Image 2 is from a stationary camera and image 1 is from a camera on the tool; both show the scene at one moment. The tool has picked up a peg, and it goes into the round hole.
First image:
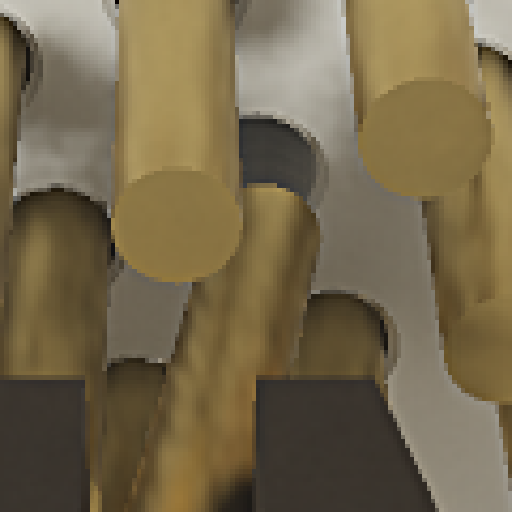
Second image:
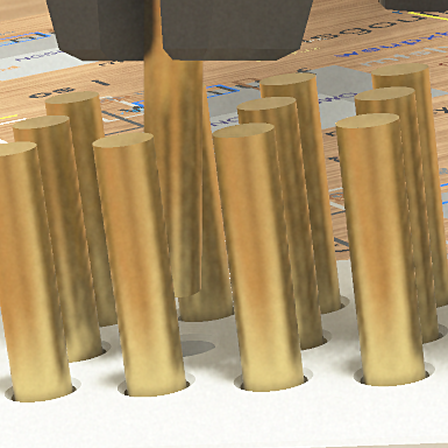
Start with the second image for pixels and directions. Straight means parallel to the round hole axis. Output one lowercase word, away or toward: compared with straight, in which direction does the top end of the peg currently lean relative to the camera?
toward
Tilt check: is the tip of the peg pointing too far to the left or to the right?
left
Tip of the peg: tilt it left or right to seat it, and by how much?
Right by 7.3°
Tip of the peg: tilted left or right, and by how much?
Left by 7.3°
